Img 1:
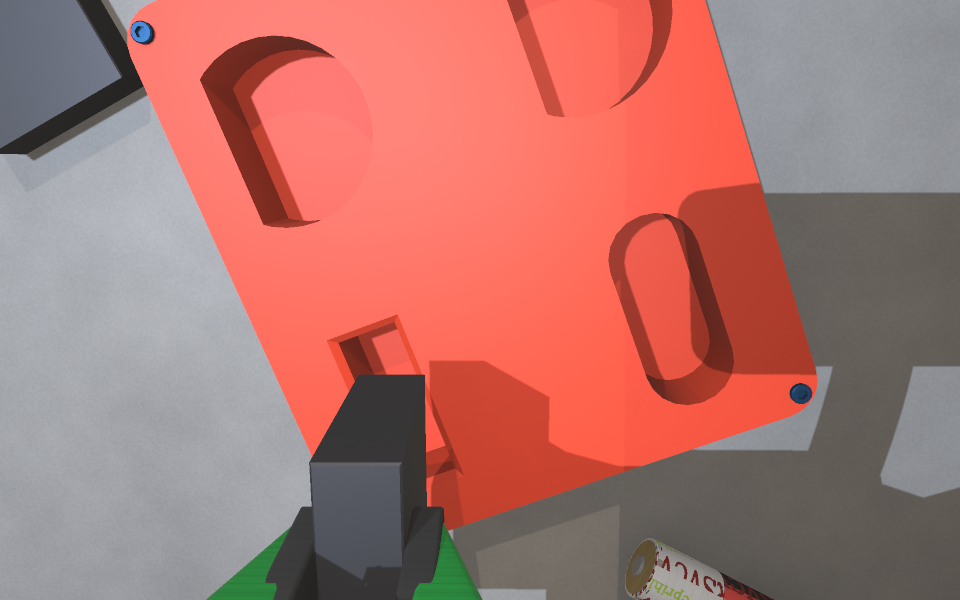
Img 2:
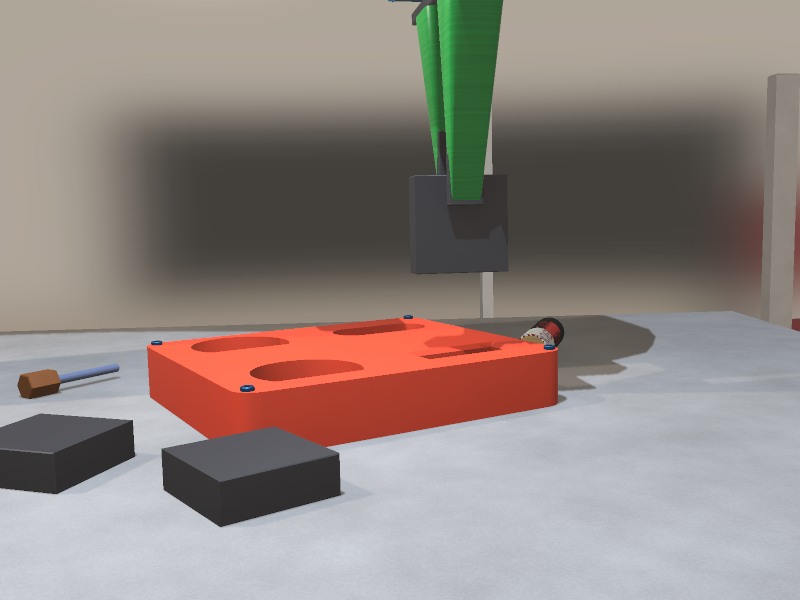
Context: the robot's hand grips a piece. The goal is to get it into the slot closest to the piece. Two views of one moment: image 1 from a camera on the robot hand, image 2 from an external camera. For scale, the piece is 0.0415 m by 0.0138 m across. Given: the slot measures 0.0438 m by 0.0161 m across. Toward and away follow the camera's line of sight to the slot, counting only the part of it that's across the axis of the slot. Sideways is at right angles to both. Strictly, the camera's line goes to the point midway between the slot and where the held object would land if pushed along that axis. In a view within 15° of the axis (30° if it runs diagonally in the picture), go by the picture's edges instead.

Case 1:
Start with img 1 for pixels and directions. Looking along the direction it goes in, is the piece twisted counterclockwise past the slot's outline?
No.

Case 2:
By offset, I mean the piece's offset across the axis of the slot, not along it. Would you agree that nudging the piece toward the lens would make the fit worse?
Yes

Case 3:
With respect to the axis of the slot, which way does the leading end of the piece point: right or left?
left

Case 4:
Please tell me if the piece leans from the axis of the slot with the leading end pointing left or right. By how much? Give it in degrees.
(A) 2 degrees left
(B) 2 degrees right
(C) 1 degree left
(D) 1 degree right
A

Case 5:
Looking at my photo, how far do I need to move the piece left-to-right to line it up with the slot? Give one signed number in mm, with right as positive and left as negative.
-4.4 mm

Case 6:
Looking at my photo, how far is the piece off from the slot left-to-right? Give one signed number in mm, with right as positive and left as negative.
+4.4 mm
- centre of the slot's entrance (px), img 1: (396, 409)
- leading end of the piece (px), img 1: (394, 466)
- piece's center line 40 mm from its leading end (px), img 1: (363, 577)
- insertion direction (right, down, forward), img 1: [0.03, -0.20, 0.98]
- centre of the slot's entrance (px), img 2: (462, 349)
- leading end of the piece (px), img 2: (459, 272)
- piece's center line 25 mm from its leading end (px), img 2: (458, 216)
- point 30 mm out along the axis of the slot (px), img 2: (461, 283)
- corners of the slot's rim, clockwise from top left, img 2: (411, 352), (491, 342), (512, 347), (431, 358)
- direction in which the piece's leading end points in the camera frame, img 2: [0.02, 1.00, 0.09]
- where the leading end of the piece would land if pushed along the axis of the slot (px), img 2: (460, 348)
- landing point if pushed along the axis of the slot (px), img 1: (414, 409)

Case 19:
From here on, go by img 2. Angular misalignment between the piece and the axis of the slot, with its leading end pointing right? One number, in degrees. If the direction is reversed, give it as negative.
0
